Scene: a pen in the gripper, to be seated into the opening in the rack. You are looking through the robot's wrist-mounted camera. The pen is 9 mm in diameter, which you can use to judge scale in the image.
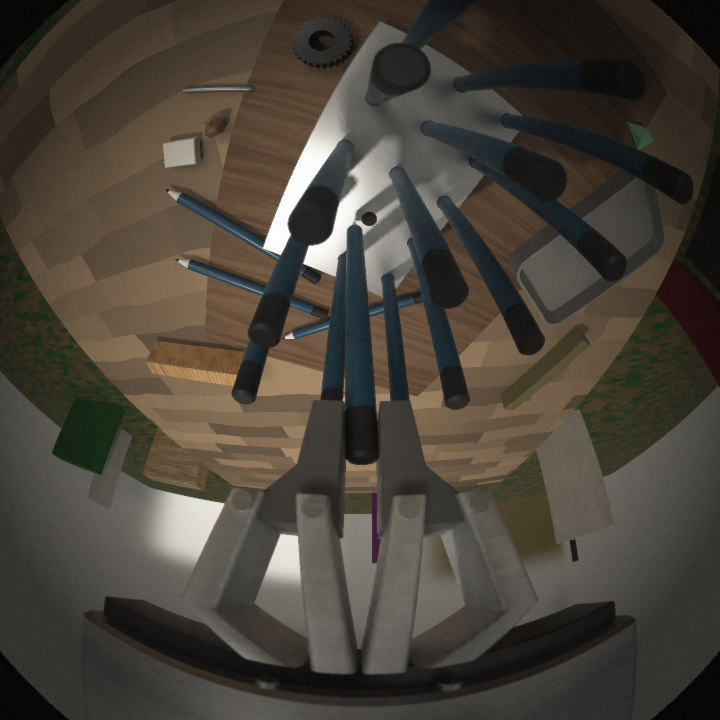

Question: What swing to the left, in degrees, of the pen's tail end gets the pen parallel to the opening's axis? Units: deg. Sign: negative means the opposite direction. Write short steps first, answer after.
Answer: Leading end at (354, 222)
50 mm back along its center line: (355, 263)
If it were straight, that would be at (351, 261)
The difference has a component of 4.2 px to the right
At about 2.14 px/mm, that's 4.2 / 2.14 = 2.0 mm
Its tail end leans asin(2.0 / 50) = 2° that way, so its leading end points to the left
=> 2

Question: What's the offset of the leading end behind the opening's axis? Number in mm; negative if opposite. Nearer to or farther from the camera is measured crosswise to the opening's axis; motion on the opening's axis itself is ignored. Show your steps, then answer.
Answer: Leading end at (354, 222), opening at (369, 219)
Gap along the axis ≈ 1.5 mm
Pushed straight in, it lands at (354, 221)
Its miss has a component of 2.3 px away from the viewer
Scale that way ≈ 1.47 px/mm
Offset = 2.3 / 1.47 = 1.6 mm
=> 1.6

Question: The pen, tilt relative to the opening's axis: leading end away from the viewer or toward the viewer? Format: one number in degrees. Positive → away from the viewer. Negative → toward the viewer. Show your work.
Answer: If it were straight, the pen would be seen about 22° from end-on
It's seen about 23° from end-on
Its tail end leans 23 - 22 = 1° away from the viewer, so its leading end points toward the viewer
=> -1
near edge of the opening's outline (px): (369, 211)
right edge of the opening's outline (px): (377, 219)
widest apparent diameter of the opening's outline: 16 px
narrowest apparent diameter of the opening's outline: 14 px
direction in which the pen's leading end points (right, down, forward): [-0.03, -0.77, 0.64]
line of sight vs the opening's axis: 21 degrees
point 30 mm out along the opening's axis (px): (370, 239)
